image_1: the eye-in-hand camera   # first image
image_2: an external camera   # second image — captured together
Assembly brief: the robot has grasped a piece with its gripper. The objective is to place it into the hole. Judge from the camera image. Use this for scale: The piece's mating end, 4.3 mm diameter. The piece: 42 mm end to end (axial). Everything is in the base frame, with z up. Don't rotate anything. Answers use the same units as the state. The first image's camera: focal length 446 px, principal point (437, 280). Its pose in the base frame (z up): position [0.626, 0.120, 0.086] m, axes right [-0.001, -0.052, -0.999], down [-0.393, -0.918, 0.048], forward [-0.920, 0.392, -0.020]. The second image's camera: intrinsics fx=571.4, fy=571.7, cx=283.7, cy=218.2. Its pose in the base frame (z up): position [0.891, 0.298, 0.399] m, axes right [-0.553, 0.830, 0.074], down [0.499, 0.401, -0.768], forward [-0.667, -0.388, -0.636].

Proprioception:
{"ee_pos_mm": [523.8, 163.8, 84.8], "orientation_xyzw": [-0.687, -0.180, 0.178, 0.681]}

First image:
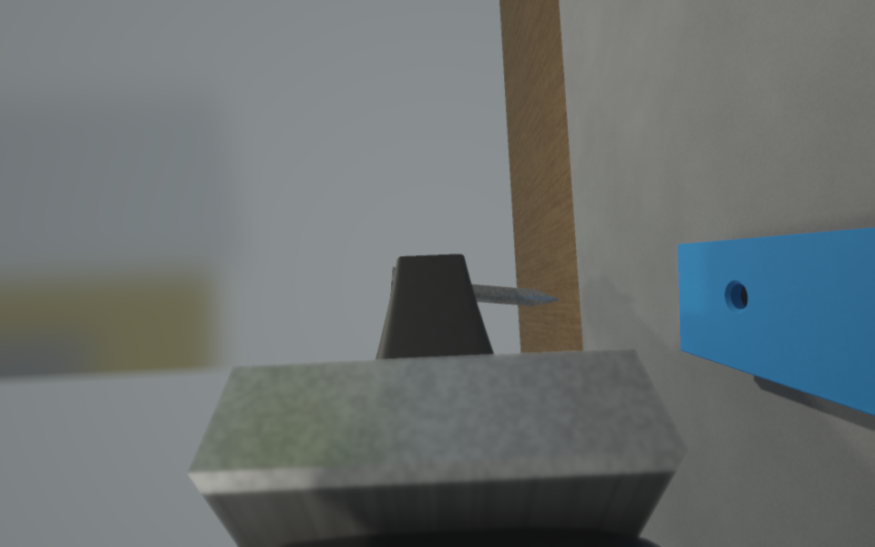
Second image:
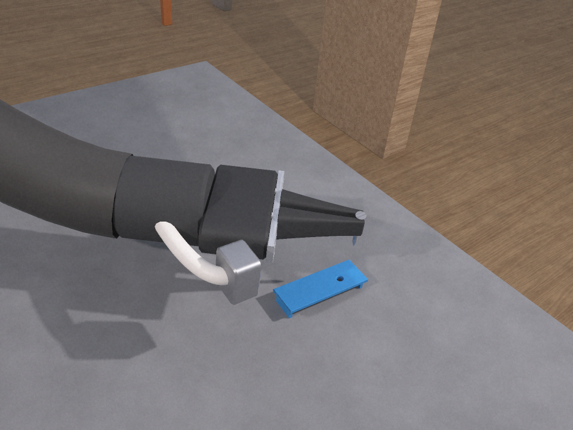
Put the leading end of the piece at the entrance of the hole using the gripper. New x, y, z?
[531.0, 159.7, 45.5]
